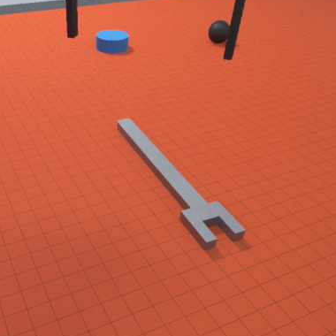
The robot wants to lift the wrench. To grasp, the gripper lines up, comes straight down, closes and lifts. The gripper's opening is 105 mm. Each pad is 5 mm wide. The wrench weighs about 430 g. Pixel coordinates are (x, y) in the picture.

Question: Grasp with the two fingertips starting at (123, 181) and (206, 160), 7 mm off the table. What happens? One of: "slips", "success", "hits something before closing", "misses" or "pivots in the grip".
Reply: success
